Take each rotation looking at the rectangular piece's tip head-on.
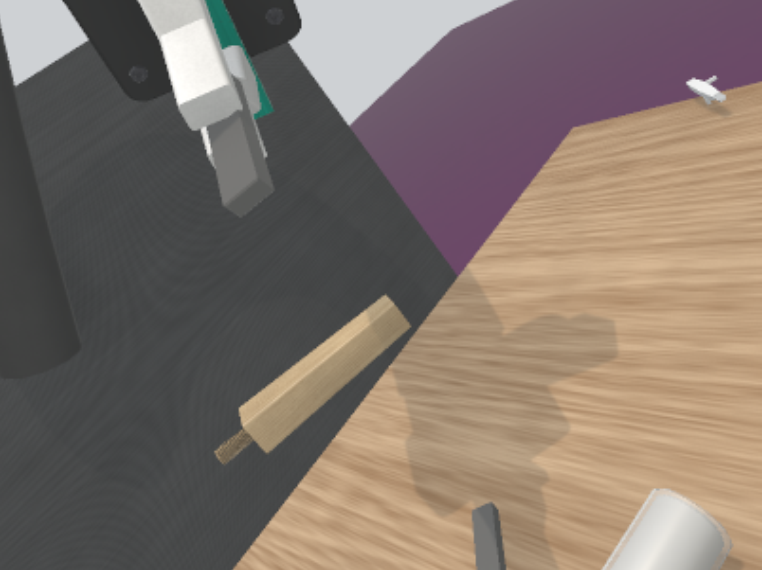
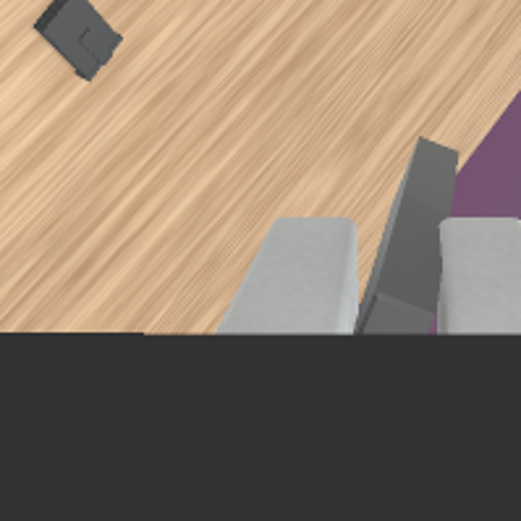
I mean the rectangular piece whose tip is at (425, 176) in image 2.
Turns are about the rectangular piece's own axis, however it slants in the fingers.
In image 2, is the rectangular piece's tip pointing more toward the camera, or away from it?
away
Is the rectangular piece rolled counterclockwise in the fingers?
yes
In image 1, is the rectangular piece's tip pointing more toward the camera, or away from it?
toward
